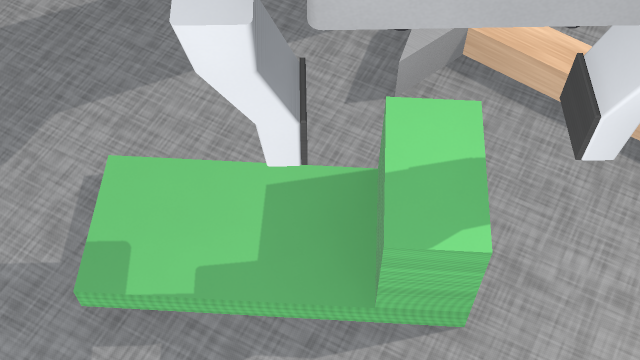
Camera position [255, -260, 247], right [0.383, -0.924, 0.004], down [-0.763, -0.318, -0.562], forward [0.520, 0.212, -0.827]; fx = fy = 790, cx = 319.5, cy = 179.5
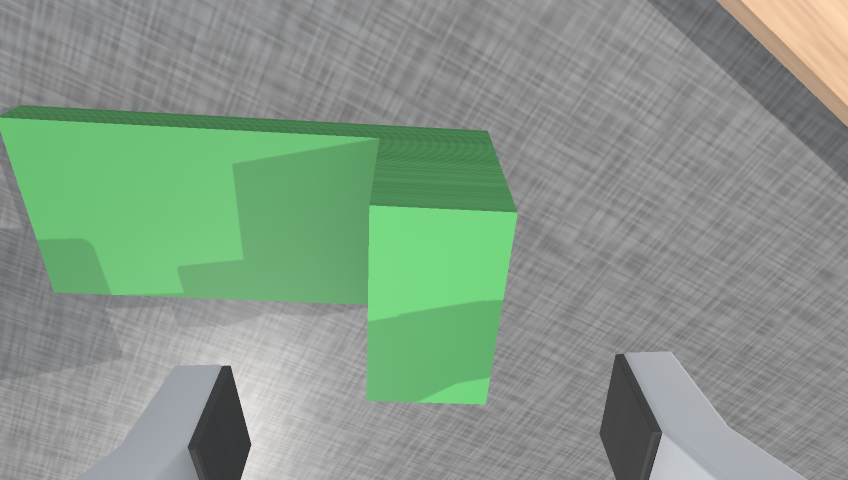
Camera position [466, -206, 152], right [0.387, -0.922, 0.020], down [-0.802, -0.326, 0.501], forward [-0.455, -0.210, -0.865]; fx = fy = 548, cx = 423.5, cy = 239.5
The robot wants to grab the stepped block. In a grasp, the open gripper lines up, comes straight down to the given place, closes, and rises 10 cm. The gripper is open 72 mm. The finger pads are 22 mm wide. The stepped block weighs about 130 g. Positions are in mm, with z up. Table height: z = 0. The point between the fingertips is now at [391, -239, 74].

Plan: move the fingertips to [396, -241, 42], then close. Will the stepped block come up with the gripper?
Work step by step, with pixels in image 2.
Open fingertips: [290, 293] and [582, 285]
Their height above the table: 42 mm
Way in: clear.
The fingers overlap it by 10 mm from their tips.
Width at the pads: 31 mm
Once gripped, the pads press on it head-on.
Weight: about 130 g
Center of mass: [335, 237], 27 mm horizontally from the middle of where it's gripped
The pads can hold that.
Answer: Yes
